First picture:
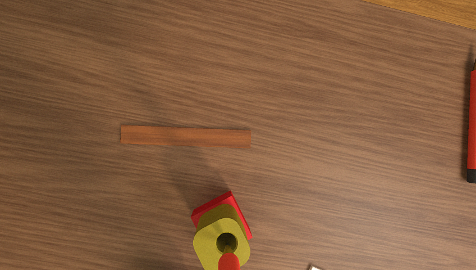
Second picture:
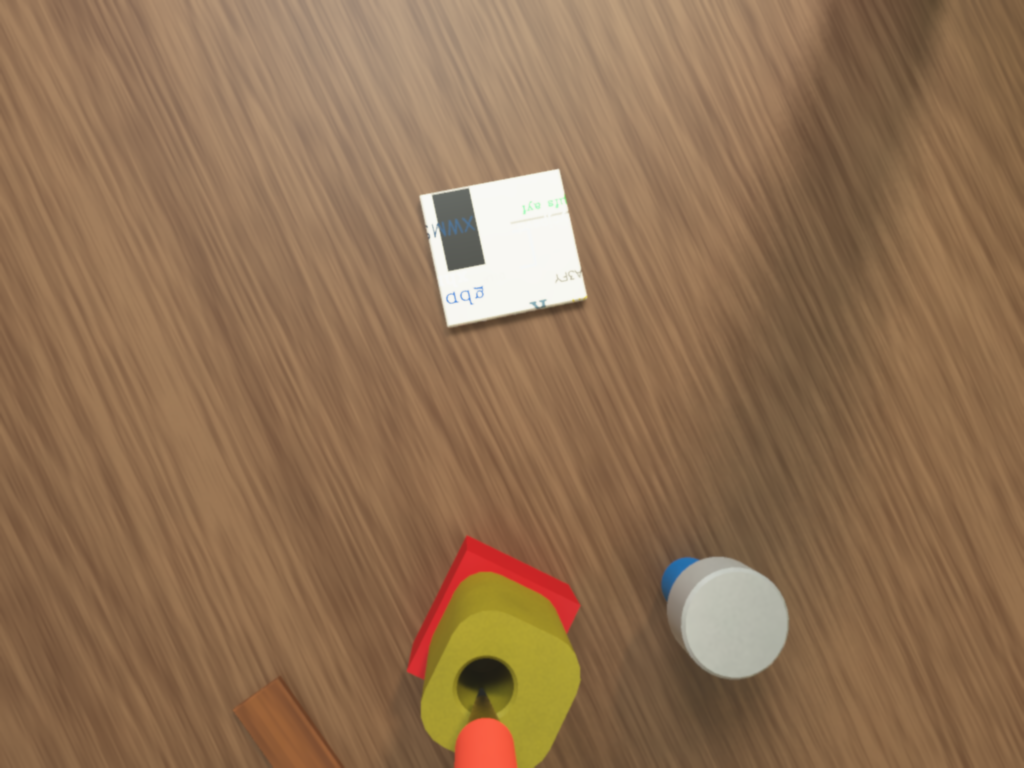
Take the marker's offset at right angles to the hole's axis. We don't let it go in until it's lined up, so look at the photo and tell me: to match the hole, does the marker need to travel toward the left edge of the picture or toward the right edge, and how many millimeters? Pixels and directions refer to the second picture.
Toward the right edge, 1.0 mm
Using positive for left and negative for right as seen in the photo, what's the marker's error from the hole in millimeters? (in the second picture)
+1.0 mm
